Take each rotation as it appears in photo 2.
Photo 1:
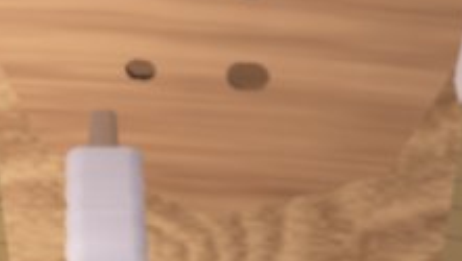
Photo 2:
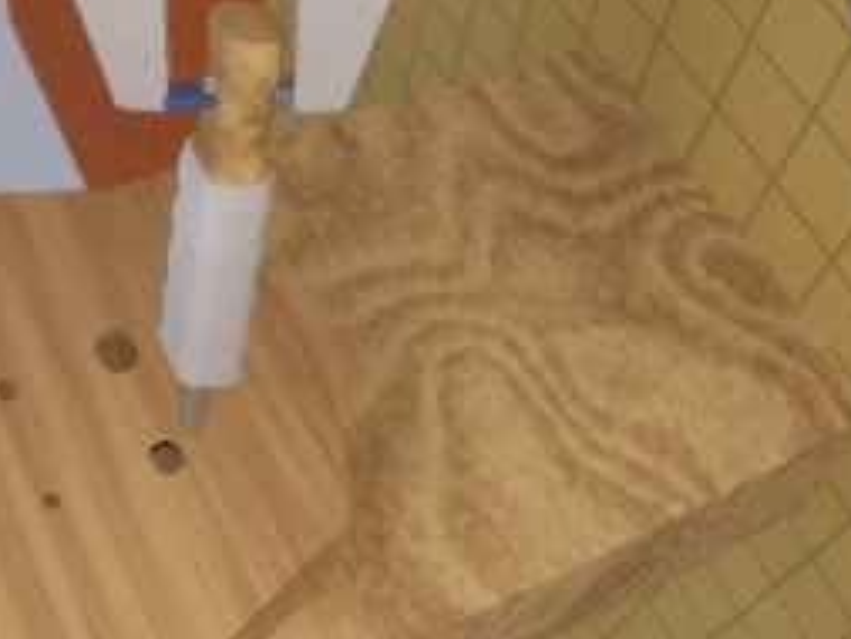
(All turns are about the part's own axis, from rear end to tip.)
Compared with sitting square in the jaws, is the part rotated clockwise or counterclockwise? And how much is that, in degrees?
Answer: 19.5° counterclockwise

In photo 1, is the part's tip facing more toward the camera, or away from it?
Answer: Away
